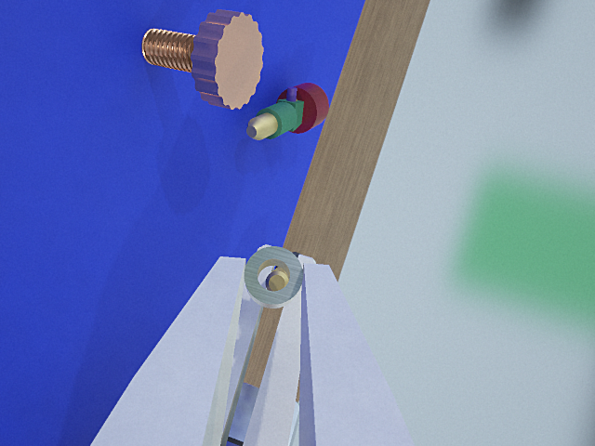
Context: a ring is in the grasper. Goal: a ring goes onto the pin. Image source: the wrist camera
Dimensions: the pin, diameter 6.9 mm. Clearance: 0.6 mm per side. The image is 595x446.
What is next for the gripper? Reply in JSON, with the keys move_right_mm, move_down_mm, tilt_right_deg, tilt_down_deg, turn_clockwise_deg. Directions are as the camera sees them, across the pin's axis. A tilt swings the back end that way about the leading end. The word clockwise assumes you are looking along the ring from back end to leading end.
{"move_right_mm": -0.1, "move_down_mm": 1.9, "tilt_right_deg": -6, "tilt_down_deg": 17, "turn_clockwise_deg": 0}

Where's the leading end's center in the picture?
[273, 280]

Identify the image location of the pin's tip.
[276, 283]

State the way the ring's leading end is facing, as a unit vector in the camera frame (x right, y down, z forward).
[-0.05, 0.32, 0.95]

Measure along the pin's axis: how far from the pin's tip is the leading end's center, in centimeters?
Can't tell exactly from nearly end-on: about 0.40 to 1.80 cm. A side view would settle it.

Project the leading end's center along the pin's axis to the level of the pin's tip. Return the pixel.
[277, 276]
